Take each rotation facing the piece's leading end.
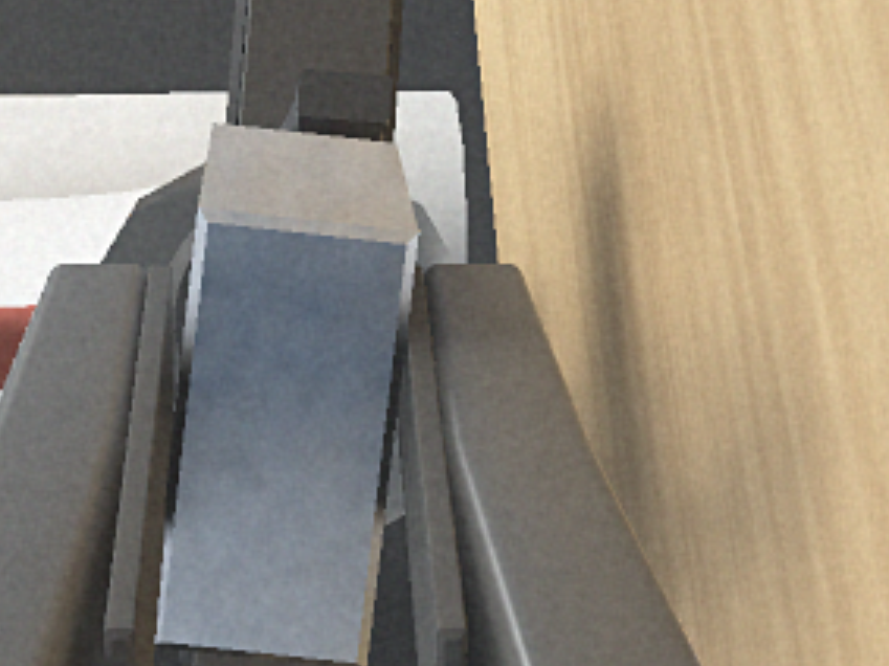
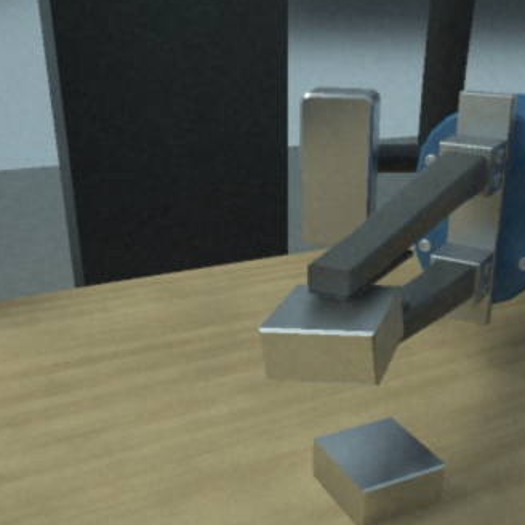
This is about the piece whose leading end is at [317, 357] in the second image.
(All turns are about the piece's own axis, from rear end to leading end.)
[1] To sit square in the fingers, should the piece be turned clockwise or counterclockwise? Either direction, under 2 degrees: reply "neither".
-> clockwise

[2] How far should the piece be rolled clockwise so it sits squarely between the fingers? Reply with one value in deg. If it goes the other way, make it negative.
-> 6
